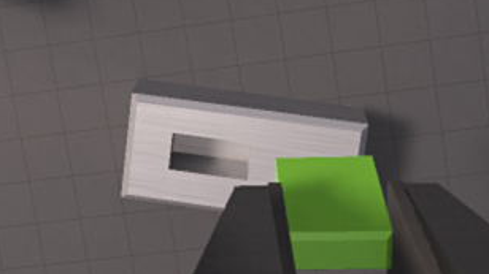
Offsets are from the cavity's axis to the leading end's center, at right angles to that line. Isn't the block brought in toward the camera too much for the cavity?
Yes

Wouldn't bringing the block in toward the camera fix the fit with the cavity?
No

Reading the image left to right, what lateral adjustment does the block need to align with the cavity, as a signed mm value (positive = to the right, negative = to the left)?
-20 mm

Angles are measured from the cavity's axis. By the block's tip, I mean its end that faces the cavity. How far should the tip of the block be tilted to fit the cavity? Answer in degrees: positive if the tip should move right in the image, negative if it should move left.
+2°

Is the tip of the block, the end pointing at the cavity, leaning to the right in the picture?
No

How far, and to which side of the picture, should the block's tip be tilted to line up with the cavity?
2° to the right

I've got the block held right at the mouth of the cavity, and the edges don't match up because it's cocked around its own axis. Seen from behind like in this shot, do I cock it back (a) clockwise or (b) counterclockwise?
a

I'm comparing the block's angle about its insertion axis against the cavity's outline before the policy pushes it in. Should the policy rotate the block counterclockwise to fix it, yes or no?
No.

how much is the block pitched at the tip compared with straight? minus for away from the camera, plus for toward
+16°

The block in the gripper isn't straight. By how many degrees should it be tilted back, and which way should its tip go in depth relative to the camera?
16°, tip away from the camera

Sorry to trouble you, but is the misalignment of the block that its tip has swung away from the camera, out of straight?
No
